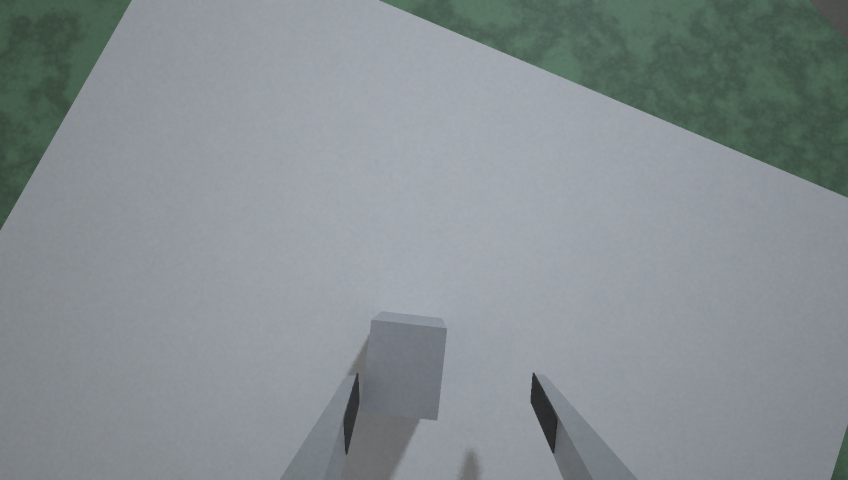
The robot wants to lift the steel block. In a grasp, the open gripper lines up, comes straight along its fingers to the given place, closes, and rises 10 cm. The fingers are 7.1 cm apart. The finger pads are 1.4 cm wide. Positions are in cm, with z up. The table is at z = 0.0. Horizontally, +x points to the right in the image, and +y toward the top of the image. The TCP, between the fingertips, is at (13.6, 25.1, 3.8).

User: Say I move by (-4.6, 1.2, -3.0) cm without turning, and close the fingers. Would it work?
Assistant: No.
